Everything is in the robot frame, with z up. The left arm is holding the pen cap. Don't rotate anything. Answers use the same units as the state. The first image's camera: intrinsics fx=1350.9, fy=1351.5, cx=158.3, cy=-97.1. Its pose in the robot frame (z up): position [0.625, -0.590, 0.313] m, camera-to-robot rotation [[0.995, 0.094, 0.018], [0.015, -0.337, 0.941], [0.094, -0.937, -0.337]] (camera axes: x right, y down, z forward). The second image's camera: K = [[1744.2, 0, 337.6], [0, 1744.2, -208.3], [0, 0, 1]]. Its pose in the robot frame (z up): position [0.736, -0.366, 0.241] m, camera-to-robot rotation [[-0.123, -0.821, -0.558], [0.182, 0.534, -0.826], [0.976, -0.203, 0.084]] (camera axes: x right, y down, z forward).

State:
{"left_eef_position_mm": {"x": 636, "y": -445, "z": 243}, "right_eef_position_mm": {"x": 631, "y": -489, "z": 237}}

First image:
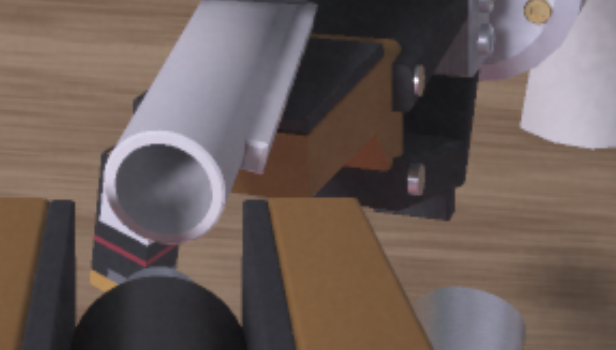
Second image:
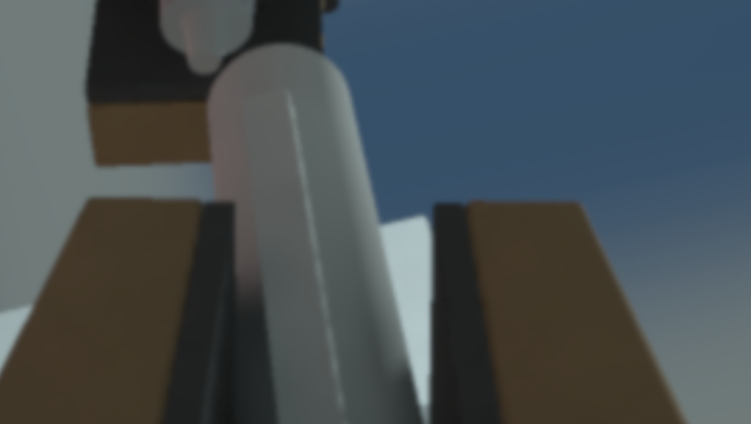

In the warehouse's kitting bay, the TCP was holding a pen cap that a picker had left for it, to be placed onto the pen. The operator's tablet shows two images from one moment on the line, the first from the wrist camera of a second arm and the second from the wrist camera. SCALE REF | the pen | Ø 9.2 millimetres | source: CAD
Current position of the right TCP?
{"x": 631, "y": -489, "z": 237}
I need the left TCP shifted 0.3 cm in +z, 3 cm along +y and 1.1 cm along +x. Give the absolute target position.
{"x": 647, "y": -415, "z": 246}
